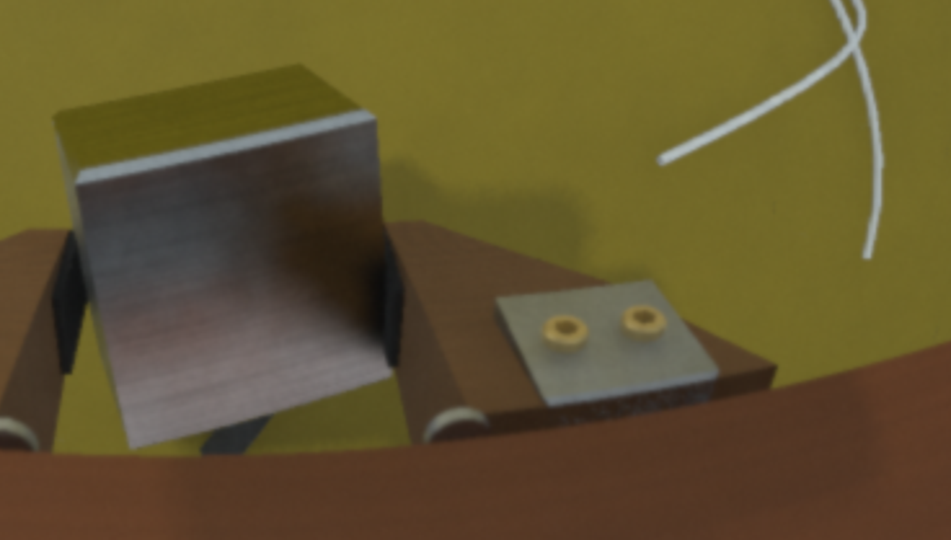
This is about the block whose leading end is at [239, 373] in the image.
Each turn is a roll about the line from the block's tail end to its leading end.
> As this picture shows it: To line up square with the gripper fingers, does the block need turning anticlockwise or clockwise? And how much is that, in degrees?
clockwise, 16°

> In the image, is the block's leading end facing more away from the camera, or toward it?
away
